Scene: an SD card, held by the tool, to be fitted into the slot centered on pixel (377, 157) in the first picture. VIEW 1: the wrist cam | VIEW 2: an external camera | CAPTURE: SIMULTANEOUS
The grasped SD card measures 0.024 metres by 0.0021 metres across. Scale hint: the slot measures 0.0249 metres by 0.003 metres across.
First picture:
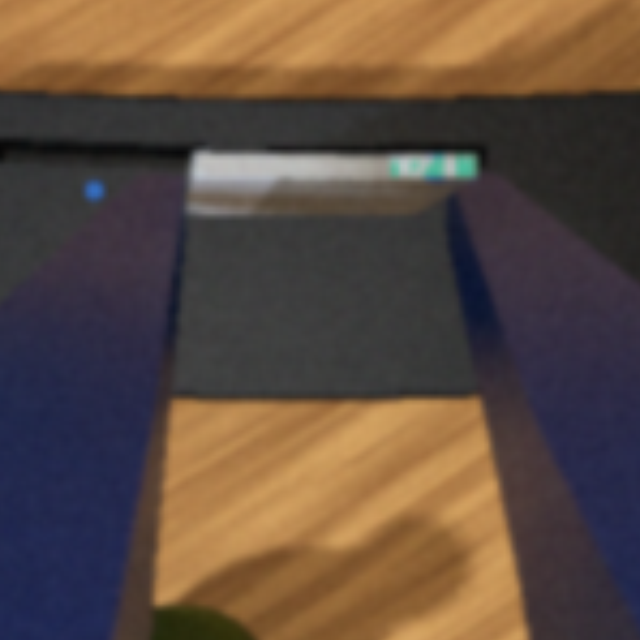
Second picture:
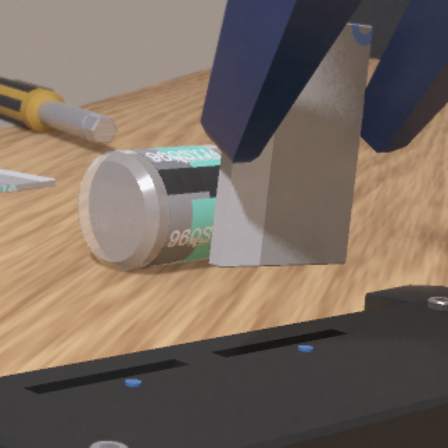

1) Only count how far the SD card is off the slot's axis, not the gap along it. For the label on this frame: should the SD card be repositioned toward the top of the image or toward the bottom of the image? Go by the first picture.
Top

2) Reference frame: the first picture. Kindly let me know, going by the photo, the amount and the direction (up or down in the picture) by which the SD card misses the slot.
Down, 6.8 mm

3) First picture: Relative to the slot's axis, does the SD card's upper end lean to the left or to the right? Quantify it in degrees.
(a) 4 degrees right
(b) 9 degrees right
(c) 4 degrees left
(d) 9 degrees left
a

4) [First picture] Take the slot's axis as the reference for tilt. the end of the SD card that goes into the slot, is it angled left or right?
left

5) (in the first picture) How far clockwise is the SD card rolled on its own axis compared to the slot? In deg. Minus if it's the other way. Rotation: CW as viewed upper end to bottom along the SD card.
0
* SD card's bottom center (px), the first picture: [297, 205]
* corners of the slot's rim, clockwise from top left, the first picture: [266, 145], [486, 142], [487, 168], [266, 170]
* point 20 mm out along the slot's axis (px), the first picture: [392, 131]
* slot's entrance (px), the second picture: [281, 342]
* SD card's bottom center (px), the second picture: [279, 264]
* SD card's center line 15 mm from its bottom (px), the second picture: [292, 149]
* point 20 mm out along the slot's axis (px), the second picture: [290, 198]
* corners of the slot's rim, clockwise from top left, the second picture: [210, 352], [332, 328], [348, 333], [226, 357]
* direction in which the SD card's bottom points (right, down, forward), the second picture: [-0.11, 0.99, 0.03]
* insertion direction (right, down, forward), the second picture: [-0.05, 1.00, 0.08]
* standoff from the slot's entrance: 13.1 mm
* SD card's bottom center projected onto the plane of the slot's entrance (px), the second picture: [273, 364]
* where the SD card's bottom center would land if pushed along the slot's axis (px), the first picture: [293, 217]

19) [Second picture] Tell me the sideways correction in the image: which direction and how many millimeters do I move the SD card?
Right, 0.9 mm

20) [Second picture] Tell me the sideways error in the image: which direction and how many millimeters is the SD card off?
Left, 0.9 mm
